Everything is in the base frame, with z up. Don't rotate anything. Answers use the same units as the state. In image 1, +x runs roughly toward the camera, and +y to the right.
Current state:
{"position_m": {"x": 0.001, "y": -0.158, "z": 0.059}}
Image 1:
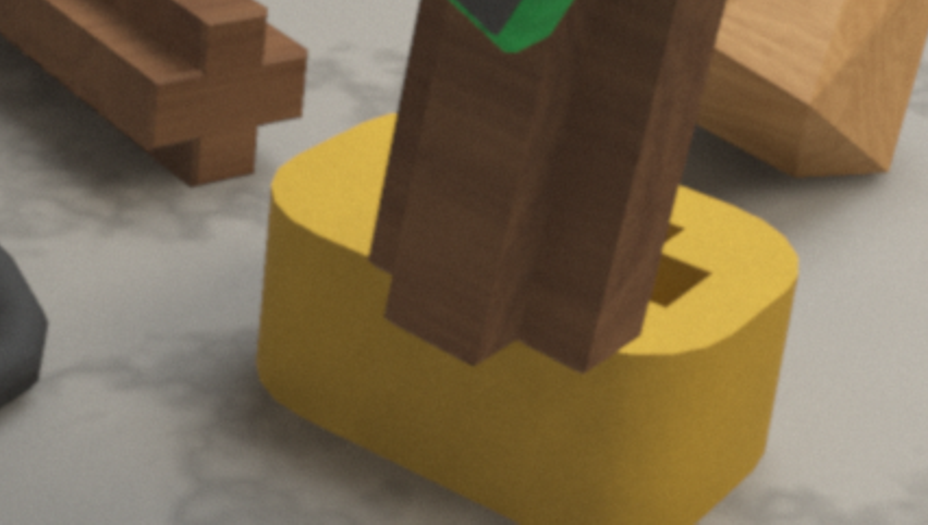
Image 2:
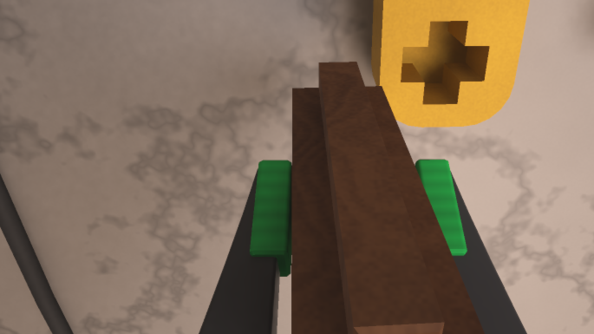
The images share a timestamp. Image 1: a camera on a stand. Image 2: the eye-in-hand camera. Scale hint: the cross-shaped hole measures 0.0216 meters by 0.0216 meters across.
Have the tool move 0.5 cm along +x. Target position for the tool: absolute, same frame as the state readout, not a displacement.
{"x": 0.006, "y": -0.158, "z": 0.059}
